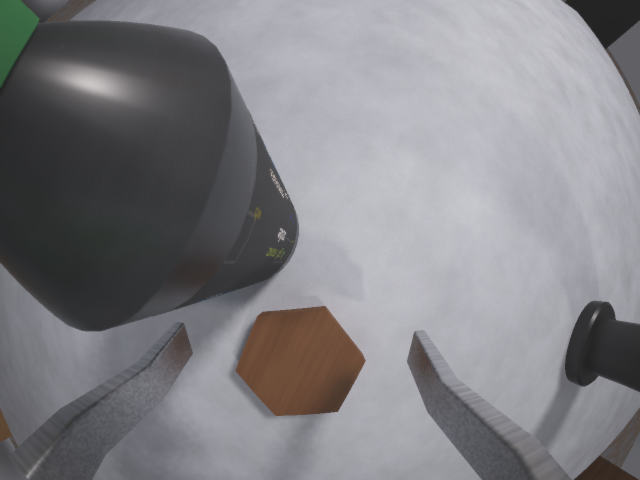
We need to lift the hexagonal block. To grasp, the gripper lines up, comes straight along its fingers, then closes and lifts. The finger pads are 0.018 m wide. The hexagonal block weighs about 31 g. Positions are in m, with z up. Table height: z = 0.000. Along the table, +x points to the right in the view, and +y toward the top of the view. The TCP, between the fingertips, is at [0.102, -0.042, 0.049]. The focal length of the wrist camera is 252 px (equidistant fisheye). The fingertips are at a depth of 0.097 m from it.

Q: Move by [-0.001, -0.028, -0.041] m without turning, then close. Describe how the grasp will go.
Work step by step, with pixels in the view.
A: Open fingertips: [223, 363] and [383, 369]
Their height above the table: 0.008 m
Way in: clear.
The fingers overlap it by 0.009 m from their tips.
Width at the pads: 0.075 m
Once gripped, the pads press on it about 10° from head-on.
Weight: about 31 g
Center of mass: [299, 364]
The pads can hold that.
Answer: It's held firmly, and lifts cleanly.

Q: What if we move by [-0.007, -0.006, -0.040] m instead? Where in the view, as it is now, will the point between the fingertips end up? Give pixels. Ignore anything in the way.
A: [289, 335]

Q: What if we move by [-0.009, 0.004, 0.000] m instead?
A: [272, 339]
